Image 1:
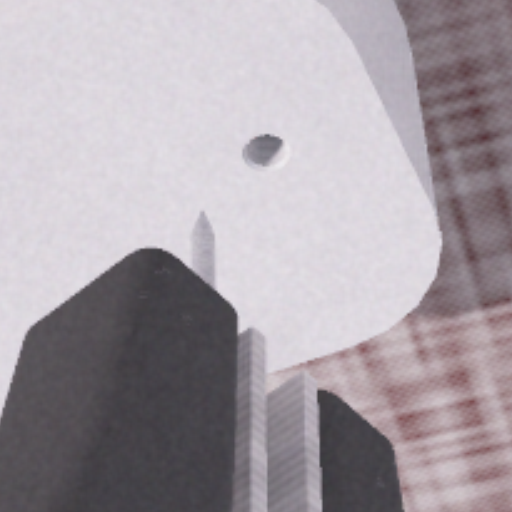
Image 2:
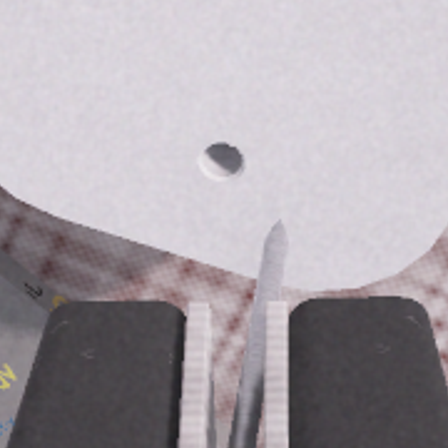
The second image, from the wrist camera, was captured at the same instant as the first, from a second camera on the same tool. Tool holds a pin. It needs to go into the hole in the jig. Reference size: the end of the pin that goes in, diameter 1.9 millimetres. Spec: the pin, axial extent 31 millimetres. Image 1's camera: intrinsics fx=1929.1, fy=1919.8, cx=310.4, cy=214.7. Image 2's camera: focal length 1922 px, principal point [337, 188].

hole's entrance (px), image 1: [266, 153]
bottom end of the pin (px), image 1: [202, 211]
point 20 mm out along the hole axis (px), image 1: [276, 321]
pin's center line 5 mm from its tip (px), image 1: [203, 255]
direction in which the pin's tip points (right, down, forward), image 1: [-0.06, -0.66, 0.75]
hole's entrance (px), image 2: [221, 162]
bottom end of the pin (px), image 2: [280, 220]
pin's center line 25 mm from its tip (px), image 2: [244, 430]
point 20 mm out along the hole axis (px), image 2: [190, 306]
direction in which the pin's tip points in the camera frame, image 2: [0.07, -0.55, 0.83]
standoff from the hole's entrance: 10.9 mm
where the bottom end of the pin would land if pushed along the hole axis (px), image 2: [292, 145]
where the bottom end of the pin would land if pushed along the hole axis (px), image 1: [200, 123]

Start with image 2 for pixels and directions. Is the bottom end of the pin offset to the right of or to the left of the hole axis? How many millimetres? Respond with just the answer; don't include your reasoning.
right, 5.5 mm

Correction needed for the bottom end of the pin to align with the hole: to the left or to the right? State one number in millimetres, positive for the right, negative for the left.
-5.5

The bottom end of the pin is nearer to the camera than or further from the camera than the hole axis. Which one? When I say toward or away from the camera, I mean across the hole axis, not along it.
nearer

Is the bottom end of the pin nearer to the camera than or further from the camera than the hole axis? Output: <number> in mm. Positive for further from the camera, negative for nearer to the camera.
-2.9

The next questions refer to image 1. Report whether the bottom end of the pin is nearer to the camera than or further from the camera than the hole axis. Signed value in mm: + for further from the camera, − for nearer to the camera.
-3.3

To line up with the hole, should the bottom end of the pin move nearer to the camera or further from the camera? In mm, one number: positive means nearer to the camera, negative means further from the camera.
-3.3
